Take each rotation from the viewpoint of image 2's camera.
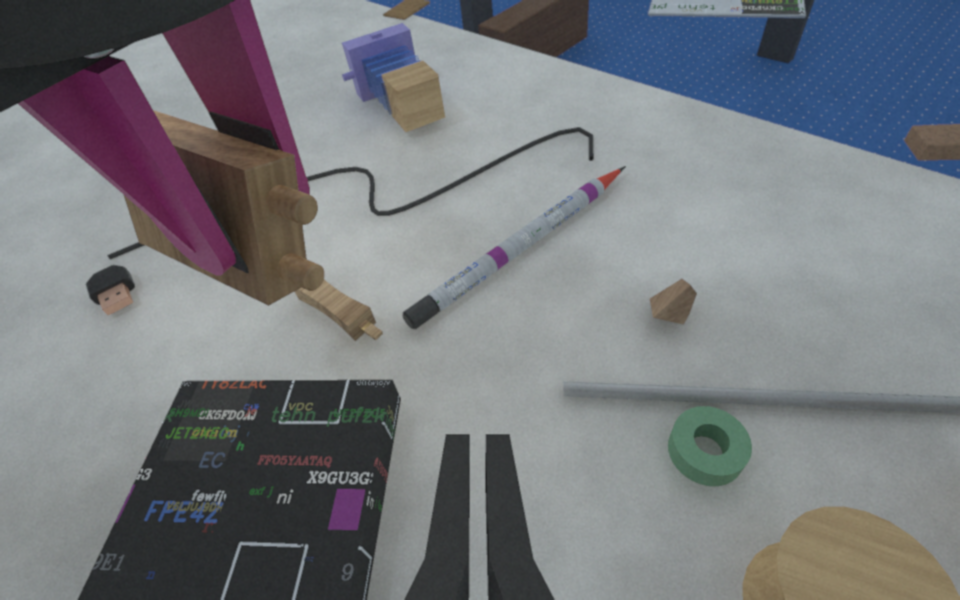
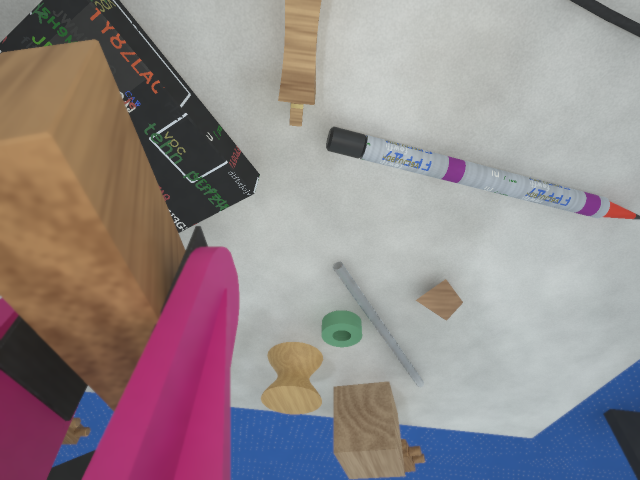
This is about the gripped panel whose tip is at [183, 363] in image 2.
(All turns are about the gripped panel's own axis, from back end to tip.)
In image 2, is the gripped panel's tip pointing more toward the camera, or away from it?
away
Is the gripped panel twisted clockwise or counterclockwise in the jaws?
counterclockwise
